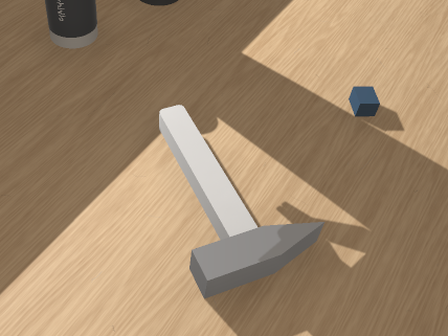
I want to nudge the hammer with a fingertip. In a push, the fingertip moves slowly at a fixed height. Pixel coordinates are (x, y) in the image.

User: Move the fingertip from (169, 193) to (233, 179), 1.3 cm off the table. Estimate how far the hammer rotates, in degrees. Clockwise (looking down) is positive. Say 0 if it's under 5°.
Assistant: 28
